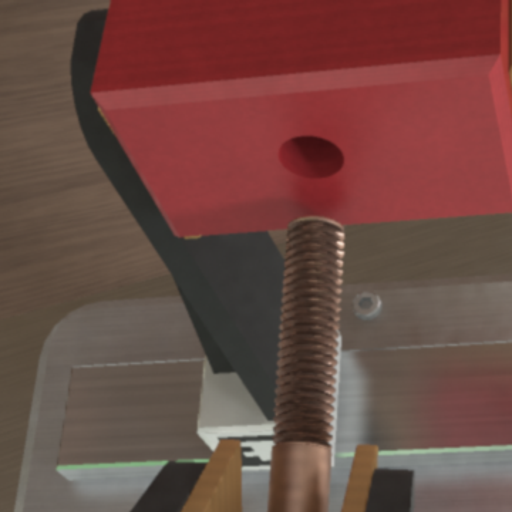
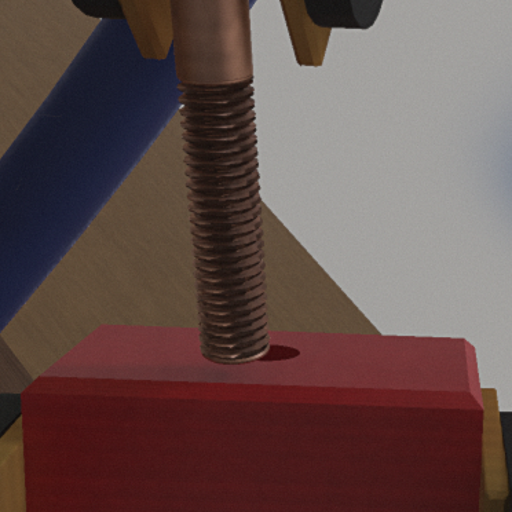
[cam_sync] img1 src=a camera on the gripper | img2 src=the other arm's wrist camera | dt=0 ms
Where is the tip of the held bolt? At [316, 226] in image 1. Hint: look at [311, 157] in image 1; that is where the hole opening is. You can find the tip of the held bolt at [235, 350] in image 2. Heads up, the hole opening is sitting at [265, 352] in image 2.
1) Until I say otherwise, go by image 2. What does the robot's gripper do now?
Tilt the held bolt's back end 4° right and 12° to the far side, pivoting on its tip. Move the held bolt 2.6 mm right and 7.9 mm to the far side. Then push it straight in.
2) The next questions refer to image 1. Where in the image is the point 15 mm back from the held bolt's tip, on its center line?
[307, 367]
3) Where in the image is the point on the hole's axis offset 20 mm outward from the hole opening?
[292, 334]
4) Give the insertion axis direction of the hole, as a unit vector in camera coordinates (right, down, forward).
[0.03, -0.88, 0.48]
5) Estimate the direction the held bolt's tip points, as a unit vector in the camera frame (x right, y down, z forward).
[0.03, -0.96, 0.28]
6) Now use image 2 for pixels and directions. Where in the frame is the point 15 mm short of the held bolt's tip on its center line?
[222, 180]
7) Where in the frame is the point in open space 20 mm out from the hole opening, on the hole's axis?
[266, 131]
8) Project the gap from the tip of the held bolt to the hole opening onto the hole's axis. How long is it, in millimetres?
2.1 mm
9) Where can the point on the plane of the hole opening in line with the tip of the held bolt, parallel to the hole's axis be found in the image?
[235, 374]
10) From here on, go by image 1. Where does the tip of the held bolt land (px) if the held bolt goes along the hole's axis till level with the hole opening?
[317, 210]
